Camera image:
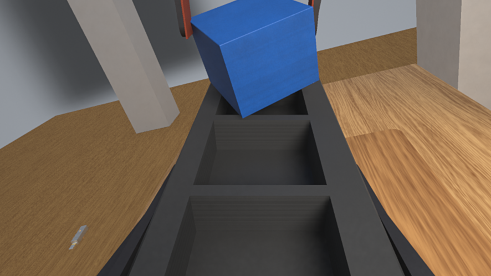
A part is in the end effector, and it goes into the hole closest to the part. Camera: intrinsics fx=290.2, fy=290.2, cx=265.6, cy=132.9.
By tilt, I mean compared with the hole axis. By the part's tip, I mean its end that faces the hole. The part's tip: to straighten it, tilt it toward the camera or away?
Toward, by 10°.
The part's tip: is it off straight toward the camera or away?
Away, by 10°.
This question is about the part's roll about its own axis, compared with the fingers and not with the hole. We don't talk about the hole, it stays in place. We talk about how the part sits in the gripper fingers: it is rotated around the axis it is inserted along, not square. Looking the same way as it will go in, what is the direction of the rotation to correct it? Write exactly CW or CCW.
CW
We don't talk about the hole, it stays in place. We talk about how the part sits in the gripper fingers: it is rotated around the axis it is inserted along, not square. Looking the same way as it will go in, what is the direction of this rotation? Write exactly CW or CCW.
CCW
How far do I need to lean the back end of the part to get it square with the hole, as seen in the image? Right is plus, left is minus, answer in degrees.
11°
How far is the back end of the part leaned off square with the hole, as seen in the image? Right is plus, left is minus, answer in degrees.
-11°
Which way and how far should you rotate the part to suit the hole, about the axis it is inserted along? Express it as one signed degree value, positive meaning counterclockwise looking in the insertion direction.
-28°
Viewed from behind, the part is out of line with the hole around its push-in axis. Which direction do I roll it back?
Clockwise
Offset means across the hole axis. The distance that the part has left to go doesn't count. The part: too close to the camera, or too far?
Too far
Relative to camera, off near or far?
Far
